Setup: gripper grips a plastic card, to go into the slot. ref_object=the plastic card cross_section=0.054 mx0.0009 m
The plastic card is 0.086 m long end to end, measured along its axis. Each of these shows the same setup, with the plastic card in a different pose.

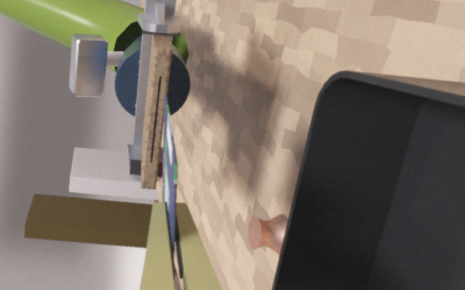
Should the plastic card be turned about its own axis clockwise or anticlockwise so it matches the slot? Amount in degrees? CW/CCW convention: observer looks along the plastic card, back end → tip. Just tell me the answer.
clockwise, 5°
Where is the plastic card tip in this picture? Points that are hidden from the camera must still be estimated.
(164, 144)
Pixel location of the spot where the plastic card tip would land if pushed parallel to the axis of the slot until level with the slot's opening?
(162, 122)
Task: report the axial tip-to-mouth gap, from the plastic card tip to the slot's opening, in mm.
28 mm

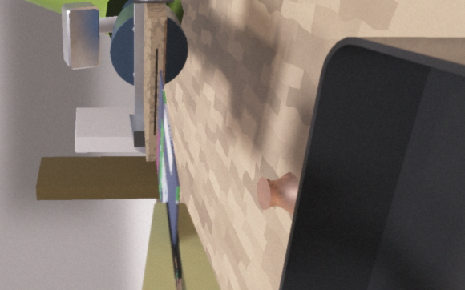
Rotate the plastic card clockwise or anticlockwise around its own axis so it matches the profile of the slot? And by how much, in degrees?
0°
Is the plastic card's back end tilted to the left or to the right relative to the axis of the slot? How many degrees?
0°
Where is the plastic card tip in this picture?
(159, 120)
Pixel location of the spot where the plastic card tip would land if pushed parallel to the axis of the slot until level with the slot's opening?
(156, 94)
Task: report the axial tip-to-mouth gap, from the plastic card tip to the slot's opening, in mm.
29 mm

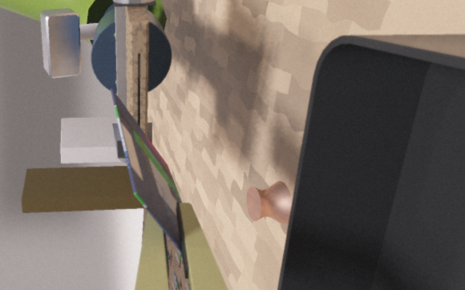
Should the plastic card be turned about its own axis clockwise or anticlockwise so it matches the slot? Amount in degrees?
clockwise, 32°
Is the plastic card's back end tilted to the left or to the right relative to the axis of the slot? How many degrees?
right, 5°
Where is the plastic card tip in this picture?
(140, 128)
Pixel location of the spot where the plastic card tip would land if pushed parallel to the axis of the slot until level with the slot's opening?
(138, 114)
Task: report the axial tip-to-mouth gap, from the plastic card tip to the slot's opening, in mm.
15 mm
